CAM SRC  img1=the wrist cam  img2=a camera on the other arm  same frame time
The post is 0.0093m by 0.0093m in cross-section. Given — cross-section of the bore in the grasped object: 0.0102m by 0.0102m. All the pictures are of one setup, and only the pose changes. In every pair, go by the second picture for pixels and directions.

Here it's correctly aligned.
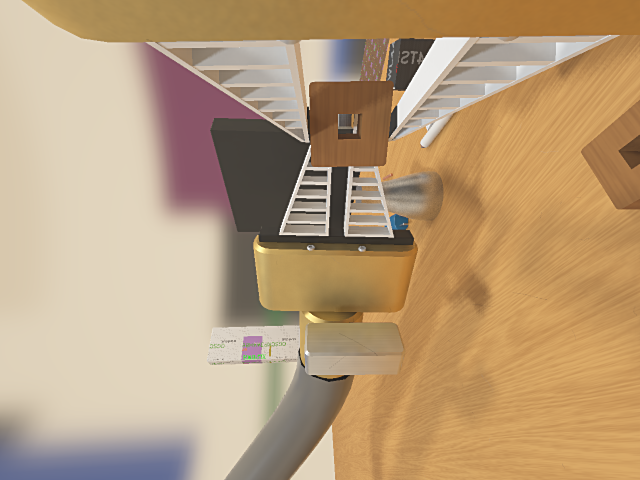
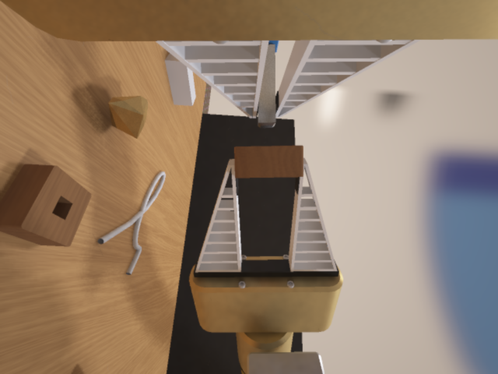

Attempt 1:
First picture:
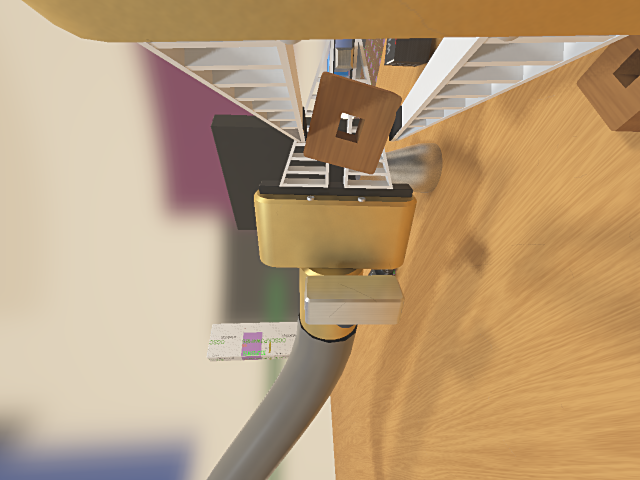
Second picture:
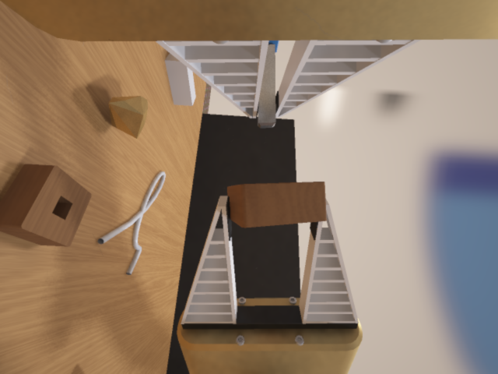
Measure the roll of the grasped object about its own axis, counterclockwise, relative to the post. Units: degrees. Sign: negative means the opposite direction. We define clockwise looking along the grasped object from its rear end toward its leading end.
-15.5

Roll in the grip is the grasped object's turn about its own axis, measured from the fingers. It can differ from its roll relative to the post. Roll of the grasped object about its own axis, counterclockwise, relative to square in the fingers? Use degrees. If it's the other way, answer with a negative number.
-15.4
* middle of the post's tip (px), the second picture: [266, 126]
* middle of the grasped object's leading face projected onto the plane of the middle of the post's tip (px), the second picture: [269, 114]
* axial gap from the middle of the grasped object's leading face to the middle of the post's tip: 30.6 mm

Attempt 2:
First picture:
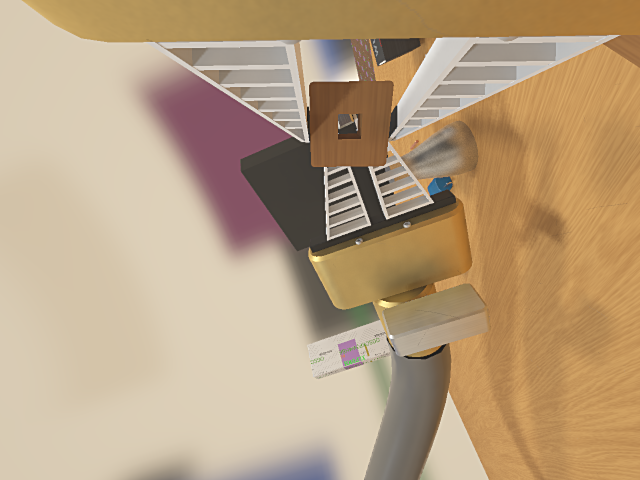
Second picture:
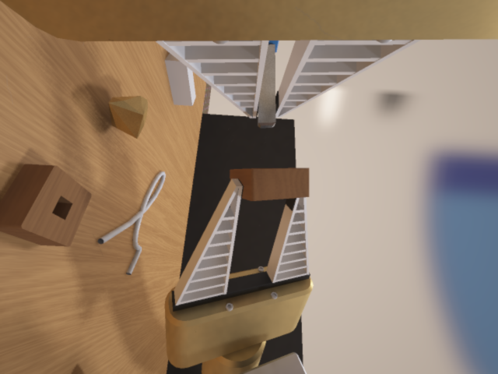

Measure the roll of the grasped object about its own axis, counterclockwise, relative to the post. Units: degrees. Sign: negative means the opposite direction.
-23.6

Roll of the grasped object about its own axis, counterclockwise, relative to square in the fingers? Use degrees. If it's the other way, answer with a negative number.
0.0
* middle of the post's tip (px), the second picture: [266, 126]
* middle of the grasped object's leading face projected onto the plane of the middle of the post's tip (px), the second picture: [266, 126]
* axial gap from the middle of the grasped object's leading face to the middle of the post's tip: 23.4 mm
